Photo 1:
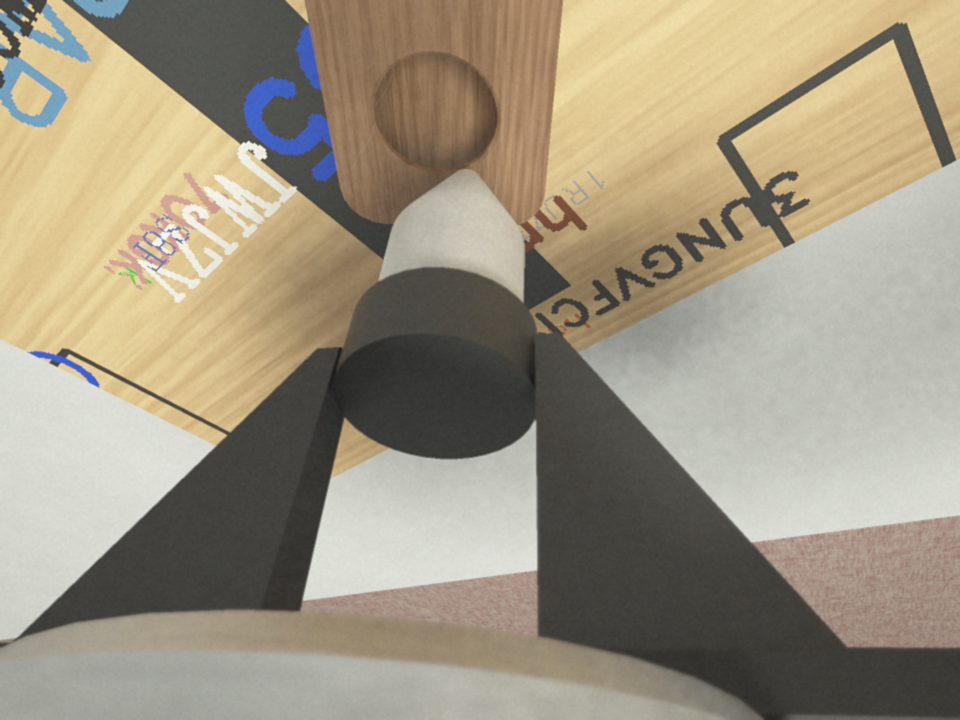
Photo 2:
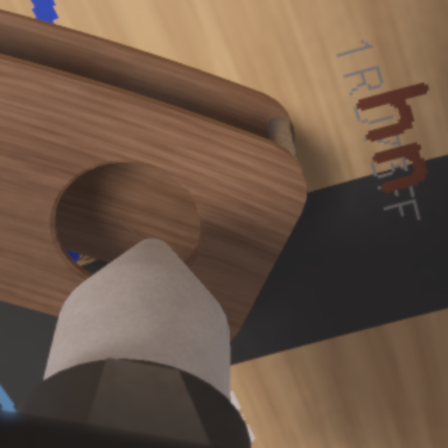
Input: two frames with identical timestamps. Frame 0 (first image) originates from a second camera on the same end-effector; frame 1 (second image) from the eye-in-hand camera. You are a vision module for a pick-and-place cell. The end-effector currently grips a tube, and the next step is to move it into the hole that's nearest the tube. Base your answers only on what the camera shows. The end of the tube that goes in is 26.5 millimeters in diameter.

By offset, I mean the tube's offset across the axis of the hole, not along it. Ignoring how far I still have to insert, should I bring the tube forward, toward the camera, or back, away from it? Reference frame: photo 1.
I should bring it forward.

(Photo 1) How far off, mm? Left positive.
-9 mm

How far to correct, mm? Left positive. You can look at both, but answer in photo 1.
9 mm
